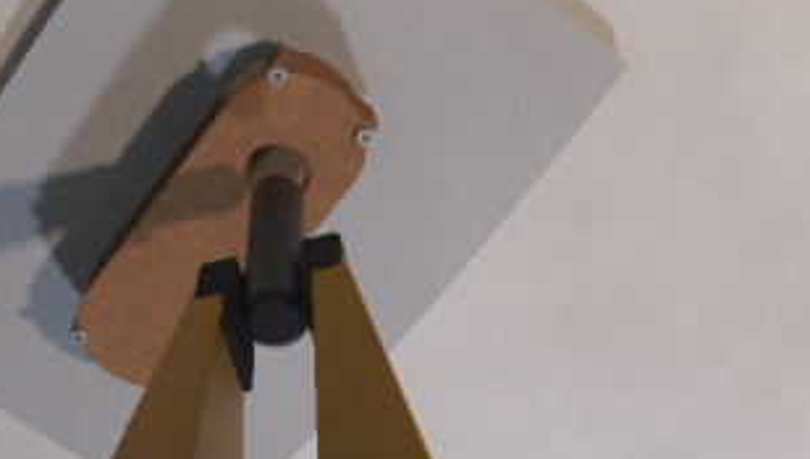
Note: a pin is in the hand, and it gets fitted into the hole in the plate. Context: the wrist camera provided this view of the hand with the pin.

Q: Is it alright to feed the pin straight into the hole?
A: Yes. It's lined up and straight, so slide it straight in.
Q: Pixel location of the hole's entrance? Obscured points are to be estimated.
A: (273, 175)
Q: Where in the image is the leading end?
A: (277, 196)
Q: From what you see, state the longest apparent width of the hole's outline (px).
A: 63
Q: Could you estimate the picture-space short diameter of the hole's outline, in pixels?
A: 59
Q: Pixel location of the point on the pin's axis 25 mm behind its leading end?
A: (276, 241)
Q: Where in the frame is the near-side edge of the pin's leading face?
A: (277, 178)
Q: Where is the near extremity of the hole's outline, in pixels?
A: (274, 145)
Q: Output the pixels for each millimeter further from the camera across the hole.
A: 3.8
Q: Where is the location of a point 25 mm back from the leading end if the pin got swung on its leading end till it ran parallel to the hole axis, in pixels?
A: (277, 241)
